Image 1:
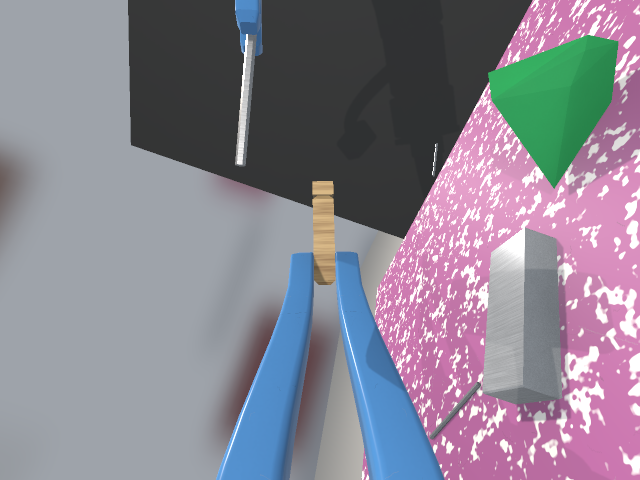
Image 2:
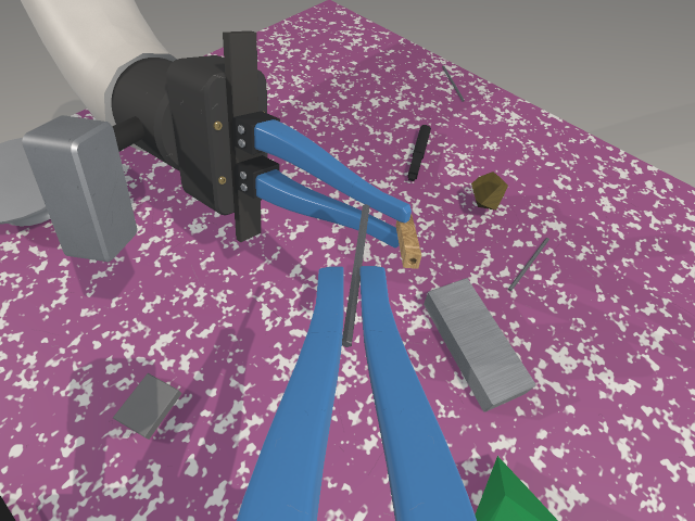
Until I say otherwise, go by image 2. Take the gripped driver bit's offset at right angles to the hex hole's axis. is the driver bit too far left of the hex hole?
yes
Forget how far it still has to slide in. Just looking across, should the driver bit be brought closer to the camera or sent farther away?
farther away
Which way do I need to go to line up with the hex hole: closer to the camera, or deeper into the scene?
Deeper into the scene.
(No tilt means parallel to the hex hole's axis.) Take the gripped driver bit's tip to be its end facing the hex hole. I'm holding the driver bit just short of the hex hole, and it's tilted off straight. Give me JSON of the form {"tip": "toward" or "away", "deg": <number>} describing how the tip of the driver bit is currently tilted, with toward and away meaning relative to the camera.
{"tip": "toward", "deg": 4}
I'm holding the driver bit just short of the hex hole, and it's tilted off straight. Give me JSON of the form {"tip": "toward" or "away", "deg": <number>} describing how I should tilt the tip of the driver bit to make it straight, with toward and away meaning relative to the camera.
{"tip": "away", "deg": 4}
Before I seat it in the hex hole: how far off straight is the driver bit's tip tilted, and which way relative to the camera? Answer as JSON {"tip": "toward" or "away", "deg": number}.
{"tip": "toward", "deg": 4}
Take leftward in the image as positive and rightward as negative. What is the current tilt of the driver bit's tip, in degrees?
-7°
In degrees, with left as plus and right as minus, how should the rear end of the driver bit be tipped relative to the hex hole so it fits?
-7°
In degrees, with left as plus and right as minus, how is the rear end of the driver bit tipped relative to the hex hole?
+7°
